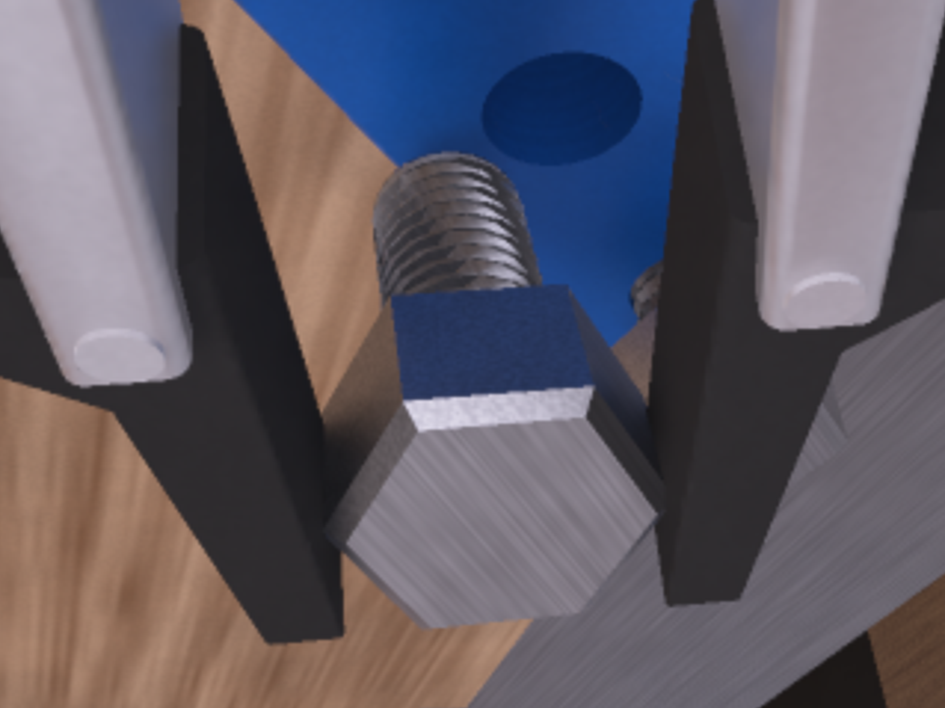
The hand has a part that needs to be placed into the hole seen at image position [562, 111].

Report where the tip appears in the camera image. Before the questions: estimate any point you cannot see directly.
(447, 215)

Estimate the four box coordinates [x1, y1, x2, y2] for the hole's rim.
[482, 52, 642, 165]

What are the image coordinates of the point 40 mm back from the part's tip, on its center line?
(493, 468)

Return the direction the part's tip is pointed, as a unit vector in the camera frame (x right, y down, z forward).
[-0.18, -0.69, 0.70]

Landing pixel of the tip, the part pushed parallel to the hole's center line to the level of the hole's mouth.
(440, 167)

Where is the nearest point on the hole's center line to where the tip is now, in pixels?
(571, 160)

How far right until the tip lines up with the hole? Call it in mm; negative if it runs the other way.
13.4

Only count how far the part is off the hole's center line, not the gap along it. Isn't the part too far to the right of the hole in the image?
No

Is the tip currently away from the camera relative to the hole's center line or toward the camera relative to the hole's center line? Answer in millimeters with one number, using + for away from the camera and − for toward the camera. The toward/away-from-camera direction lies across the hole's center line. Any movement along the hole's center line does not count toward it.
5.7

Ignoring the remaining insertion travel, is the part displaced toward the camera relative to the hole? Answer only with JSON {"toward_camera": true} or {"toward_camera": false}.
{"toward_camera": false}

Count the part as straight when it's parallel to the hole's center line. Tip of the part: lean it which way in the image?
Right

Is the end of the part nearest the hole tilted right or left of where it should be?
left

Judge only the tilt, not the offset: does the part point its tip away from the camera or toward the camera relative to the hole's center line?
Away
